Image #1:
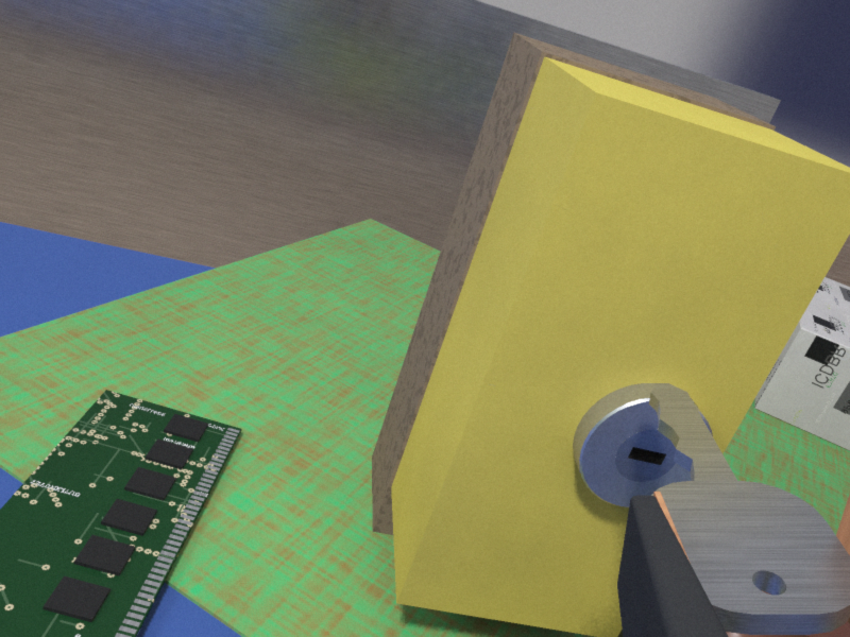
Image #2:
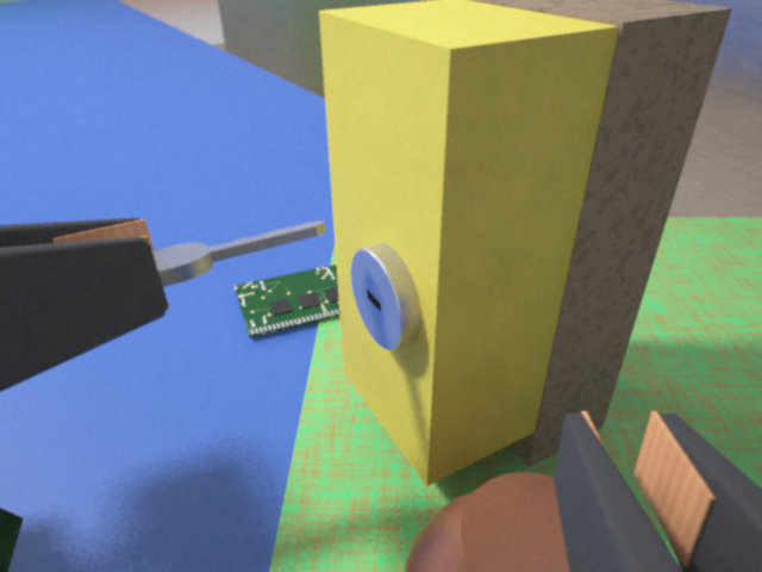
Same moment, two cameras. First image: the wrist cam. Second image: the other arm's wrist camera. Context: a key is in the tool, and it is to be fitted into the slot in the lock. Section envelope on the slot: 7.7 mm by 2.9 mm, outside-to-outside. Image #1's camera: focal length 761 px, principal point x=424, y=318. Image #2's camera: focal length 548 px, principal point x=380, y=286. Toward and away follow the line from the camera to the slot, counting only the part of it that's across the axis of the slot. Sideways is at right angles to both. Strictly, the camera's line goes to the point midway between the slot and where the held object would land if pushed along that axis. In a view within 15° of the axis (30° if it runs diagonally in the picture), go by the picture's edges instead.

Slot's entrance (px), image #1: x=647, y=456
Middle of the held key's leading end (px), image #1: x=661, y=388
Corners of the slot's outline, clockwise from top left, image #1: x=632, y=446, x=666, y=454, x=660, y=465, x=627, y=457
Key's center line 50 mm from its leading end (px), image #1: x=773, y=606
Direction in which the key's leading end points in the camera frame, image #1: [0.00, -0.45, 0.89]
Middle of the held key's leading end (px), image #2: x=323, y=226
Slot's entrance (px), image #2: x=374, y=300
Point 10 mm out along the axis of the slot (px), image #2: x=339, y=312
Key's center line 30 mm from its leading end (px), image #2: x=200, y=256
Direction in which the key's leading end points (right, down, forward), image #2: [0.90, -0.27, 0.34]
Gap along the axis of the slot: 9 mm
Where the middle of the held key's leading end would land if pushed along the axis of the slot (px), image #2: x=354, y=218
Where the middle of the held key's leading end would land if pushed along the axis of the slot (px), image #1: x=645, y=365

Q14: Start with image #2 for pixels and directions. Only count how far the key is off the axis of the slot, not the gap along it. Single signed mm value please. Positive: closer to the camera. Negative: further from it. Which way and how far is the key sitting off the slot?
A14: 3

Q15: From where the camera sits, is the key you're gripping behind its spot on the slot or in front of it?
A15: In front

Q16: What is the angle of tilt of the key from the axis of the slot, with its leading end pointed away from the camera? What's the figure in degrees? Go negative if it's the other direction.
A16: -4

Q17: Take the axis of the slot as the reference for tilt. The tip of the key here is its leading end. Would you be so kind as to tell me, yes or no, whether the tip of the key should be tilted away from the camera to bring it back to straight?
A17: Yes

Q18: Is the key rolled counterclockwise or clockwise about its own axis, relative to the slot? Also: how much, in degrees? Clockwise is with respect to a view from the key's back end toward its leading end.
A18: Counterclockwise, 17 degrees
